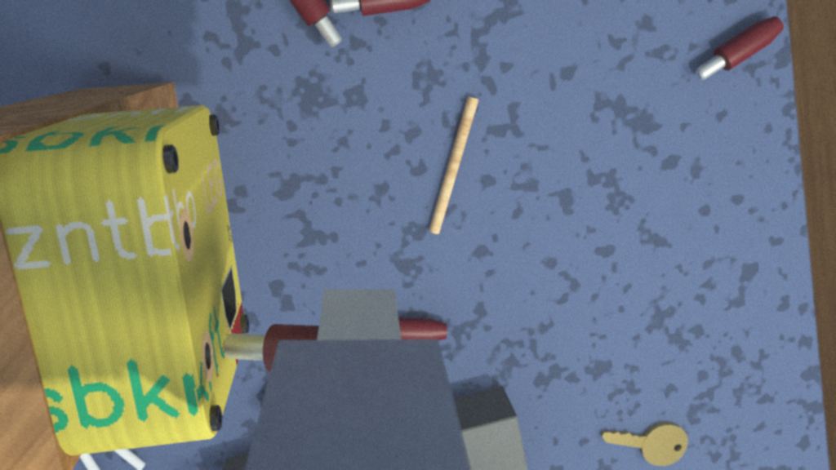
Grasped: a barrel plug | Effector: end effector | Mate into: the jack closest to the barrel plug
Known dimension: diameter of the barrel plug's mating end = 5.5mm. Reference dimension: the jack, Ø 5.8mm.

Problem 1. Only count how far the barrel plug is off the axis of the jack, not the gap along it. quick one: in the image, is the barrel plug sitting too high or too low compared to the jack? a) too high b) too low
a
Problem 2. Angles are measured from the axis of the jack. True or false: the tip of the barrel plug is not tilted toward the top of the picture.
False
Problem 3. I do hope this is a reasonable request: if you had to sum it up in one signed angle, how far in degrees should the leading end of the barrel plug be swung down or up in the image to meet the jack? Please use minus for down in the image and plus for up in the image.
-8°
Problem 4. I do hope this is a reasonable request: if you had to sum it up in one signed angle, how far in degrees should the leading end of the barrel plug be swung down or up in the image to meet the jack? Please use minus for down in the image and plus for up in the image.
-8°
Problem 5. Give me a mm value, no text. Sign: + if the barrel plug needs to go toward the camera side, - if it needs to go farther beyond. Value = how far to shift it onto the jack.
5
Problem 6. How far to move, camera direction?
5 mm toward the camera.
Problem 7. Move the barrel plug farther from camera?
No
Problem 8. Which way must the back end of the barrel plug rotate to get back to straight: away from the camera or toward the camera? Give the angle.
Away from the camera, 18°
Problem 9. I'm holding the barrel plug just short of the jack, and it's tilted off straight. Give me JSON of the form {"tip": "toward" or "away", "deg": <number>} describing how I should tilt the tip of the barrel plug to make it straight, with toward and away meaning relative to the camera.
{"tip": "toward", "deg": 18}
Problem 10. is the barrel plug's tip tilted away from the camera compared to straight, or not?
yes
